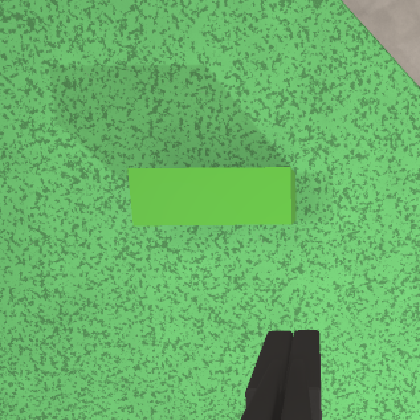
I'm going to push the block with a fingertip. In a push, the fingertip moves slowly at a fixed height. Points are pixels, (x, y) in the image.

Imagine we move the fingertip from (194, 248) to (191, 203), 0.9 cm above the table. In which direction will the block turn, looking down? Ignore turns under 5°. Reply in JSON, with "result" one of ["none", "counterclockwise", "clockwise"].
{"result": "clockwise"}
